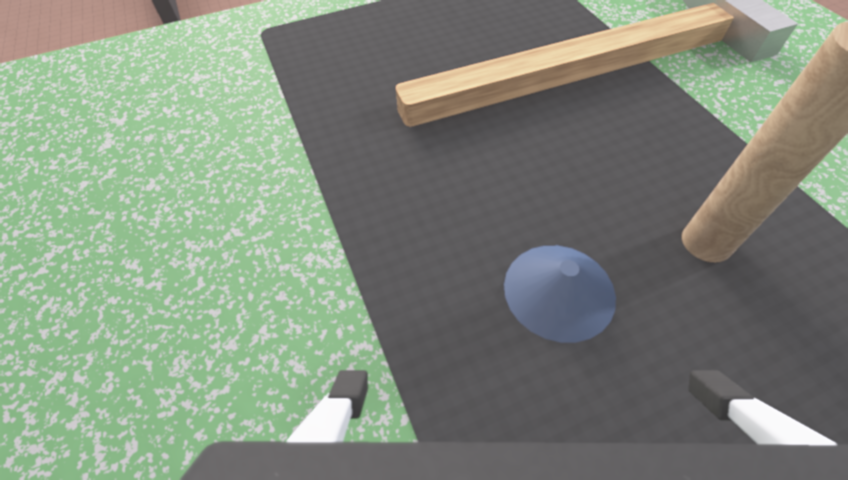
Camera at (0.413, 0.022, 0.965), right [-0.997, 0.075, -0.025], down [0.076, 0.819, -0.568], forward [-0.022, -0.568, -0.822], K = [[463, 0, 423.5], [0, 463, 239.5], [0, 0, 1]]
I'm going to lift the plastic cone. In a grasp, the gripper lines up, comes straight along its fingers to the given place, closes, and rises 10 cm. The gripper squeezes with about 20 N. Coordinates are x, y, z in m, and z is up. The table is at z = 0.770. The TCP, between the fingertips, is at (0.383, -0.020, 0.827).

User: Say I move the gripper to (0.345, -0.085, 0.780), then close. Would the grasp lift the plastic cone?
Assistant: No

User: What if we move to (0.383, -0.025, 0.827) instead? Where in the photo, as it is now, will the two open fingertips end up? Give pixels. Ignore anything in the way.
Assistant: (368, 363) and (681, 363)

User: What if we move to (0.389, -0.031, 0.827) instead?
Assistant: (347, 345) and (653, 345)

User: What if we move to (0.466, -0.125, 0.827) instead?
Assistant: (170, 151) and (392, 149)

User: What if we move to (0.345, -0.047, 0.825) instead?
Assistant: (479, 294) and (764, 293)
